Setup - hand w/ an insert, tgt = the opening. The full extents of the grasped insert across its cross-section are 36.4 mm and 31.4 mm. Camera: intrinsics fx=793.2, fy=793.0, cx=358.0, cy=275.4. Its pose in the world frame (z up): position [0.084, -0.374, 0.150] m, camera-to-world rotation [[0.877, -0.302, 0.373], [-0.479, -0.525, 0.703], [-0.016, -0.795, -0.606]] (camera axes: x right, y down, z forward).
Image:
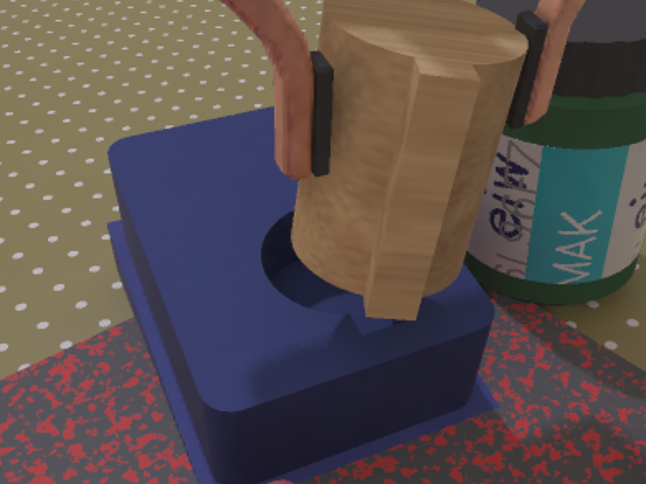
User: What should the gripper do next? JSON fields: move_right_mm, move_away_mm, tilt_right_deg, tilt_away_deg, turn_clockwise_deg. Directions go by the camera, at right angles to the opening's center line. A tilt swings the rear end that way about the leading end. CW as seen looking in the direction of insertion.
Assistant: {"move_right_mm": -7.0, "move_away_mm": 14.3, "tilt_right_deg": -5, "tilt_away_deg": -11, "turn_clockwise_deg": -21}
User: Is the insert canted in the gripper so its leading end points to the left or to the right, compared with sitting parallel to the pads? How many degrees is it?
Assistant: Left, 10°
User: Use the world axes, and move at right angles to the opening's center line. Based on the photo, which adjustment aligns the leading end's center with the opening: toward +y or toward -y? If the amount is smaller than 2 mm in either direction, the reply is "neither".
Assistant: +y
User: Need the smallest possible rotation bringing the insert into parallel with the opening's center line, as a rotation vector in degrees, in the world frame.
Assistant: [6, -10, -2]
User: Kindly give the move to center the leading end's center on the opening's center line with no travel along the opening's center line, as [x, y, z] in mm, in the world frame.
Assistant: [1.6, 15.6, 2.9]
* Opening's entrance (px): (340, 253)
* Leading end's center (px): (377, 244)
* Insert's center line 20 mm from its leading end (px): (398, 147)
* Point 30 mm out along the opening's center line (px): (347, 137)
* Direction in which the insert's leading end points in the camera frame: [-0.17, 0.79, 0.59]
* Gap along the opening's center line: 17 mm
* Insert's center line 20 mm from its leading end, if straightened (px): (386, 157)
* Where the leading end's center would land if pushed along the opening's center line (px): (370, 307)
